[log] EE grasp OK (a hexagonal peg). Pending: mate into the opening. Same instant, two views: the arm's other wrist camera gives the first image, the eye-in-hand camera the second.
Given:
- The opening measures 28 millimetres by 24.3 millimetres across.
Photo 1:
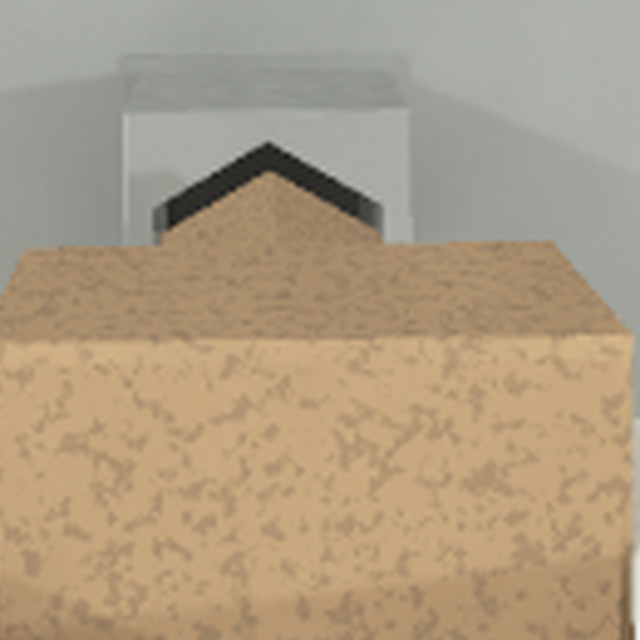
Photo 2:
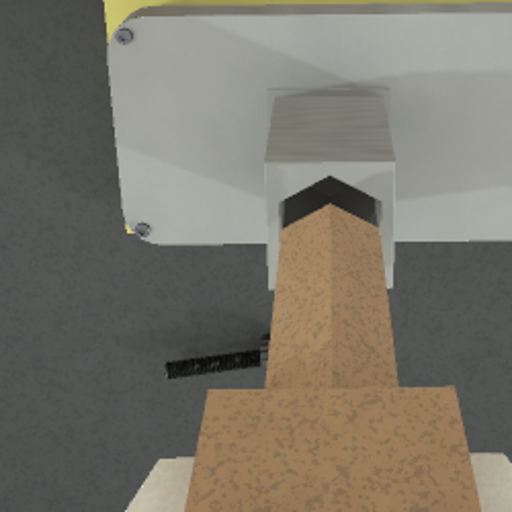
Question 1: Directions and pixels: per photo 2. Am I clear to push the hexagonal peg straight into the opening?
Yes. It's lined up and straight, so slide it straight in.
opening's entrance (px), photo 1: [268, 272]
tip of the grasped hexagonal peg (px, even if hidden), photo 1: [270, 293]
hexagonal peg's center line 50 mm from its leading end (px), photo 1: [285, 443]
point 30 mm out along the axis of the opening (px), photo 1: [275, 342]
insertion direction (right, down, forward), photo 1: [0.01, -0.05, 1.00]
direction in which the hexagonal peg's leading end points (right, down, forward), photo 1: [0.01, -0.05, 1.00]
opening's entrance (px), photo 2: [330, 228]
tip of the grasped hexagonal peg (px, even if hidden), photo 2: [330, 251]
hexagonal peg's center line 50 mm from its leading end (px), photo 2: [332, 417]
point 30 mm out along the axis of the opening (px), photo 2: [331, 306]
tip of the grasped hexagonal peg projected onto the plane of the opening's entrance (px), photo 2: [330, 228]
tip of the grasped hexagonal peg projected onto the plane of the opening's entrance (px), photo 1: [268, 272]
